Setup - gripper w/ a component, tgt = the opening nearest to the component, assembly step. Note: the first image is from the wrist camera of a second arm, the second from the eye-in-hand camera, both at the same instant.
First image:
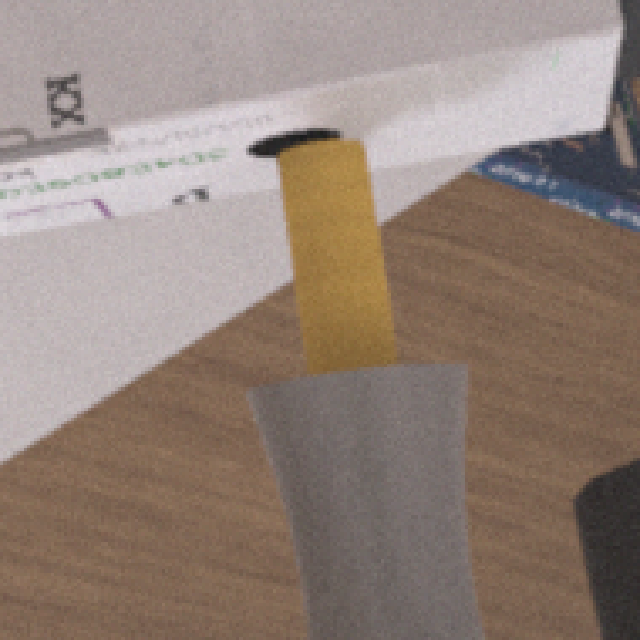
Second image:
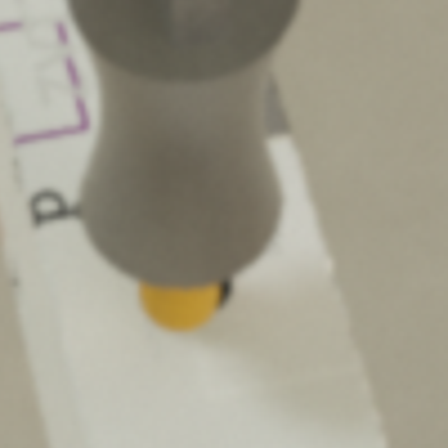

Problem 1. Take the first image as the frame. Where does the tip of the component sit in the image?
(320,150)
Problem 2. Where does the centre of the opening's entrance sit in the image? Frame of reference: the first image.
(293,143)
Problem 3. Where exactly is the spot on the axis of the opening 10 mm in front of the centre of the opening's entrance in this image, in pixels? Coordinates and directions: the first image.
(323,322)
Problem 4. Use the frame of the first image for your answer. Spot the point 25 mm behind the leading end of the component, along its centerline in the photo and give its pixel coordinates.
(390,613)
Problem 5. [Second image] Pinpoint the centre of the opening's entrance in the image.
(192,279)
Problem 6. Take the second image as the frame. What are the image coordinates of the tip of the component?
(179,298)
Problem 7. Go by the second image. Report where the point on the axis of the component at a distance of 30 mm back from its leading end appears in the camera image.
(181,35)
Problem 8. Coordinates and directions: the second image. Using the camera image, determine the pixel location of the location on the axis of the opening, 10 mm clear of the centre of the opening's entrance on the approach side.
(206,202)
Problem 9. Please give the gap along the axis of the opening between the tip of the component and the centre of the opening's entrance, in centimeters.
0.03 cm
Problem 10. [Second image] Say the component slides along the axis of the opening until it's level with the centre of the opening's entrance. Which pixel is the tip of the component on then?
(178,300)
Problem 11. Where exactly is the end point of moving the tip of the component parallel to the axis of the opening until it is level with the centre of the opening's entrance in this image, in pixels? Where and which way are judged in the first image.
(319,145)
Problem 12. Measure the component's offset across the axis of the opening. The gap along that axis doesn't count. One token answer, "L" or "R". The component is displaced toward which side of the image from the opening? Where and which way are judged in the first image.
R
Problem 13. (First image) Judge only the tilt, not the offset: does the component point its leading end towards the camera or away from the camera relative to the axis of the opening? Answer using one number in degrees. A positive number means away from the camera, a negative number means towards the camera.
-4.0
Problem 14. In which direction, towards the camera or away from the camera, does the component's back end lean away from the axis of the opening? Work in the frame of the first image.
away
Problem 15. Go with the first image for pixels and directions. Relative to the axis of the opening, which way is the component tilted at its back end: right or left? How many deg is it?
left, 1.0 deg
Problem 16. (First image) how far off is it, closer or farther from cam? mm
farther, 1.1 mm
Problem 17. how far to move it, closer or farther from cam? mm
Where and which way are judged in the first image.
closer, 1.1 mm
